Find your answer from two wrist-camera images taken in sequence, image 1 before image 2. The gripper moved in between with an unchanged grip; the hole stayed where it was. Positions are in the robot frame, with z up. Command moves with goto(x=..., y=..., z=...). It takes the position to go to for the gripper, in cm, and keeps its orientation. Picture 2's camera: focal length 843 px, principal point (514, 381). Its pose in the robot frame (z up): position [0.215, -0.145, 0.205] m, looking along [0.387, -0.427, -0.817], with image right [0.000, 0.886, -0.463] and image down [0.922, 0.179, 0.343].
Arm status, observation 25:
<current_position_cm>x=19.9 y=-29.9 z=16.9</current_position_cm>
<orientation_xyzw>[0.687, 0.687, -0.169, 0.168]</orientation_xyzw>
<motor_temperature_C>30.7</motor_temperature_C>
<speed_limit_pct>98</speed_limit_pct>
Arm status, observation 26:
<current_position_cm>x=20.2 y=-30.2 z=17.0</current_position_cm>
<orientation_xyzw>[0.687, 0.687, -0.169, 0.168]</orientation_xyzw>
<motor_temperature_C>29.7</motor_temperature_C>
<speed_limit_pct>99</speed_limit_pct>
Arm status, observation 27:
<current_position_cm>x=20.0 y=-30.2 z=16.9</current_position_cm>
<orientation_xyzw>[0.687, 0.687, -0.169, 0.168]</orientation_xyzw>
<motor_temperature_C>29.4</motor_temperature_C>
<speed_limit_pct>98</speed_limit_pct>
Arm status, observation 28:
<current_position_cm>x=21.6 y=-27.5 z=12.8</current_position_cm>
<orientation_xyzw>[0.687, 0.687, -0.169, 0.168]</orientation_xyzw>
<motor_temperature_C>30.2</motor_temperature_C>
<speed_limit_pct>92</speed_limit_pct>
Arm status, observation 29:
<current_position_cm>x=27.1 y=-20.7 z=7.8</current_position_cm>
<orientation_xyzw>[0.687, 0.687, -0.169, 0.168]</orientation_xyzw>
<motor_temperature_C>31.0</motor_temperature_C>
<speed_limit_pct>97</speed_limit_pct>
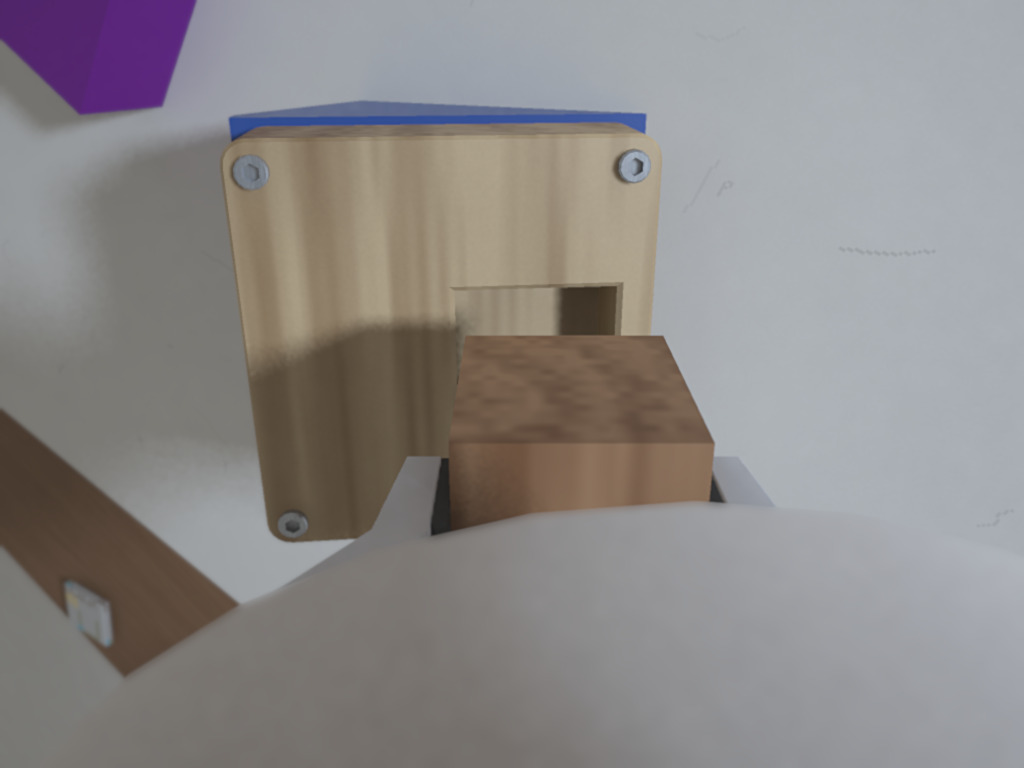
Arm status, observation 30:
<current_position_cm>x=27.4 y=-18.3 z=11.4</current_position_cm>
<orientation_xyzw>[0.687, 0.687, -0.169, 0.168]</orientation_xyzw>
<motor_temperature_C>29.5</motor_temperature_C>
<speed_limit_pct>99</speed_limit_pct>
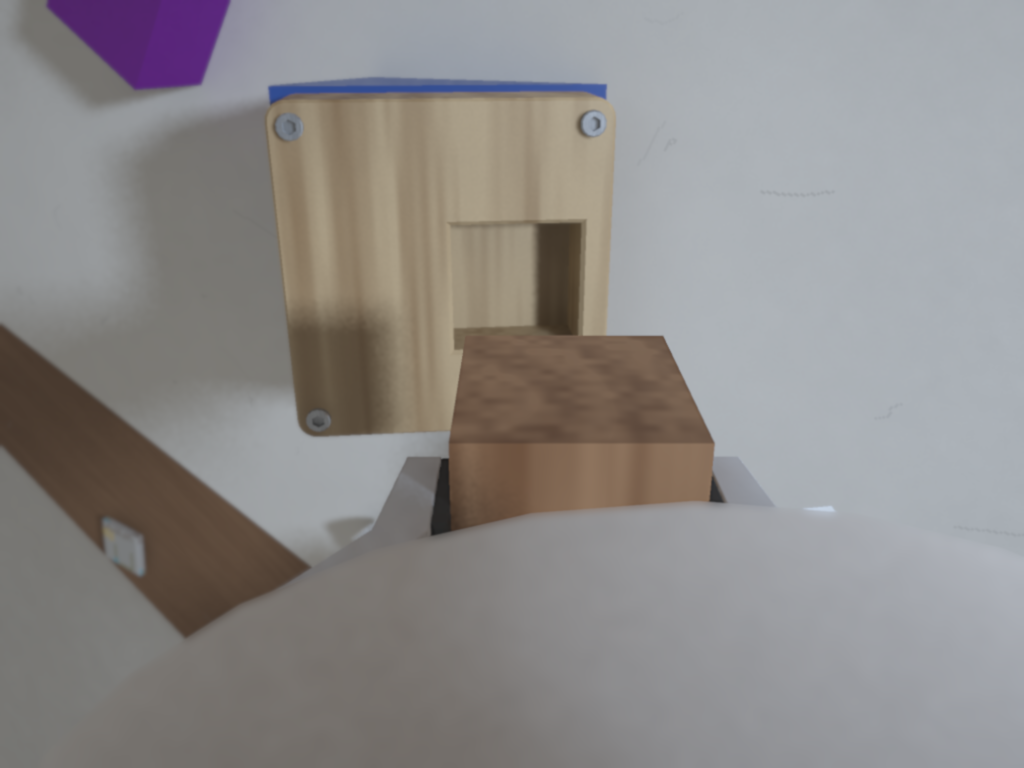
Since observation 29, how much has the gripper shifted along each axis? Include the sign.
x=0.3 y=2.4 z=3.6
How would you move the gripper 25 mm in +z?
goto(x=27.4, y=-18.3, z=13.9)
